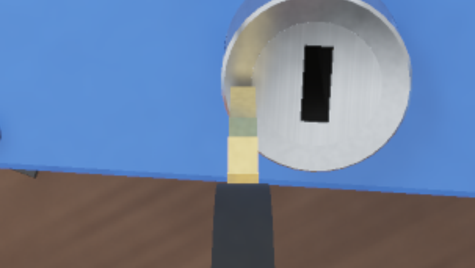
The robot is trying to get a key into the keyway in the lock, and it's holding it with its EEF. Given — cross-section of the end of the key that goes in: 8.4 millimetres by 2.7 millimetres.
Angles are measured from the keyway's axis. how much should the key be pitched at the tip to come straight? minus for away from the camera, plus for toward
-3°
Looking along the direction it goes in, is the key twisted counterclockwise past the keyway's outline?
Yes.
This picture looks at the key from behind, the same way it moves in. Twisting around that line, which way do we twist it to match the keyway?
Clockwise.
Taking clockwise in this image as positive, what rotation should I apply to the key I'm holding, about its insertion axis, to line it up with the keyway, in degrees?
+3°
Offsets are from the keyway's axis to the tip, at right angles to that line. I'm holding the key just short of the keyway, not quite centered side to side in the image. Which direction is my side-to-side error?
Leftward.
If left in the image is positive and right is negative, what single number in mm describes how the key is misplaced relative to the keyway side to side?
+8.2 mm
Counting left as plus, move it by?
-8.2 mm
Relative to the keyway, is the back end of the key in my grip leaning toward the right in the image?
Yes
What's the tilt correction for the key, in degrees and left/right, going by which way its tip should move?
2° right
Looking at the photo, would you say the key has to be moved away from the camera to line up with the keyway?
No
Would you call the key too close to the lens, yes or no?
No
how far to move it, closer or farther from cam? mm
closer, 0.7 mm
